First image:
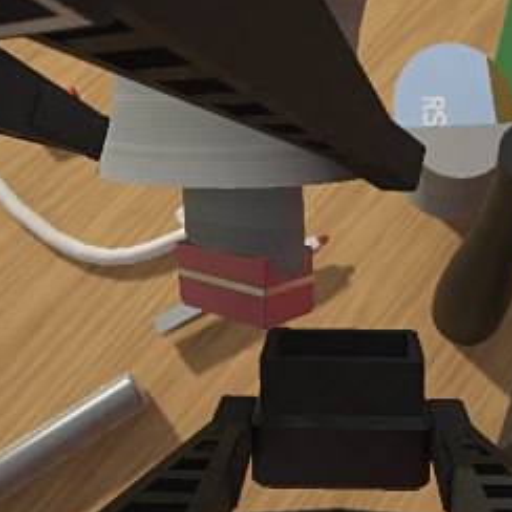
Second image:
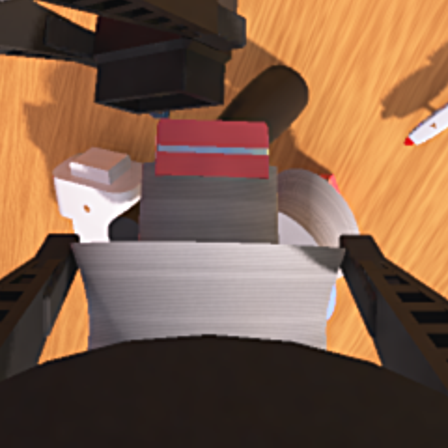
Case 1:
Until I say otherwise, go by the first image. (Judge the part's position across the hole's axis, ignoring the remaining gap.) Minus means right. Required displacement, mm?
-17.6 mm

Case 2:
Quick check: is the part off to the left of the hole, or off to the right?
It's off to the left.

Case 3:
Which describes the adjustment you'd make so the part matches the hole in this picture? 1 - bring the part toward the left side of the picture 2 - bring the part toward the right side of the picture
2

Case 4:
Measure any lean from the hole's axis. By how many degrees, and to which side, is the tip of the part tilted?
3° to the right

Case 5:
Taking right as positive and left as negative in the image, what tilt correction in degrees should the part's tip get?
-3°
